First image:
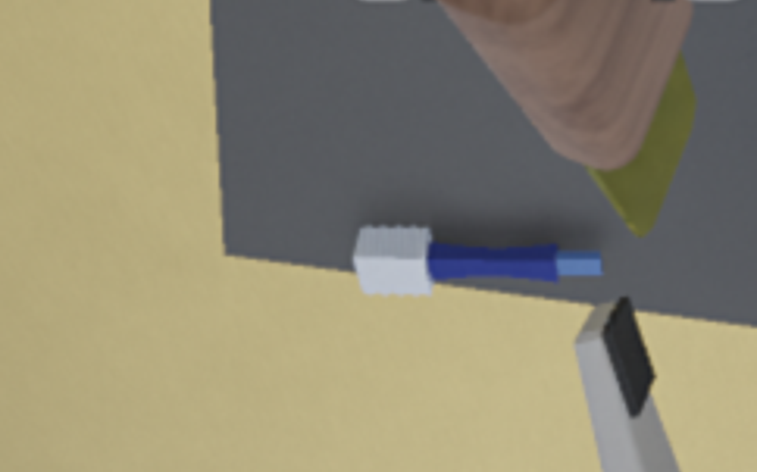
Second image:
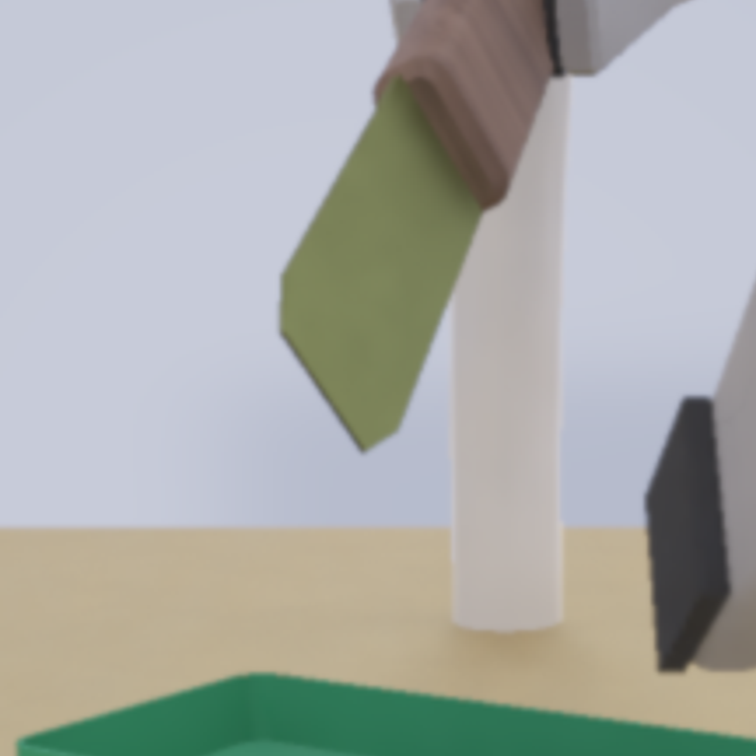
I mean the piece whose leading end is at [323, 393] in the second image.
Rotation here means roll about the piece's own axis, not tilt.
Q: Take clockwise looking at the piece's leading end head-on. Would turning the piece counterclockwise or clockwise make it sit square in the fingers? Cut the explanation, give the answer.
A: Clockwise

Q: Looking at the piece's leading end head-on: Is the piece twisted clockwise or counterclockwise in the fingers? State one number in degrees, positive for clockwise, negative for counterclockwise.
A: -23

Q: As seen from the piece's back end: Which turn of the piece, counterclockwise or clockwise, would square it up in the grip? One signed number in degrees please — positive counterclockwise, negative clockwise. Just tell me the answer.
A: 23
